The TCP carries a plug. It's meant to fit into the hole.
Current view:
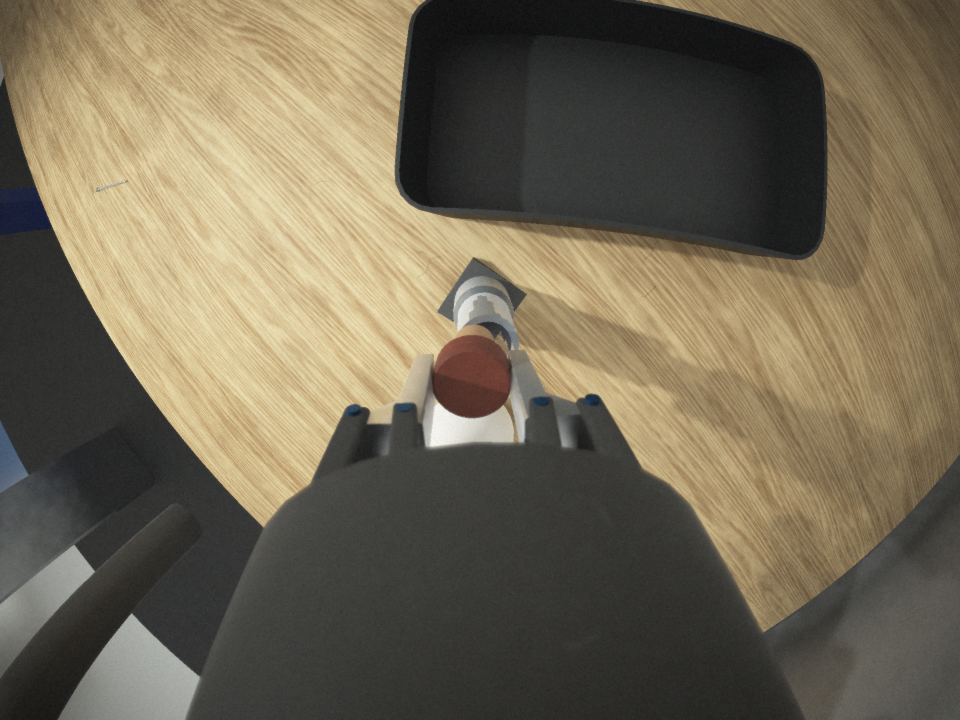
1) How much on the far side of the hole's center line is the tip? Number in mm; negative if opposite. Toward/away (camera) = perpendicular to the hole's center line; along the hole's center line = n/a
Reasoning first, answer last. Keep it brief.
Tip at (474, 343), hole at (487, 344)
Gap along the axis ≈ 2.5 mm
Pushed straight in, it lands at (474, 341)
Its miss has a component of 4.1 px to the near side
Scale that way ≈ 2.12 px/mm
Offset = 4.1 / 2.12 = 1.9 mm
Answer: -1.9

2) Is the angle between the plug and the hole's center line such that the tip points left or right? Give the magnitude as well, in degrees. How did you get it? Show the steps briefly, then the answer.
Tip at (474, 343)
30 mm back along its center line: (471, 374)
If it were straight, that would be at (475, 372)
The difference has a component of 4.1 px left
At about 2.71 px/mm, that's 4.1 / 2.71 = 1.5 mm
Its tail end leans asin(1.5 / 30) = 3° that way, so its tip points right
Answer: 3° right

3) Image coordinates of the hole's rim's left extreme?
(464, 346)

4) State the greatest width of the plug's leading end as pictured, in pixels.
40

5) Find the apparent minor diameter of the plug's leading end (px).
37

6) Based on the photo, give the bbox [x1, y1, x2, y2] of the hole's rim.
[464, 321, 511, 365]

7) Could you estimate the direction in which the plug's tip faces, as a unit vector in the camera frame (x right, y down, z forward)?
[0.01, -0.42, 0.91]

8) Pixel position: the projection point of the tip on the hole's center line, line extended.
(488, 346)

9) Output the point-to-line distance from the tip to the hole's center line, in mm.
6.3

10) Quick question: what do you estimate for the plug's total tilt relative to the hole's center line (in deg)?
3
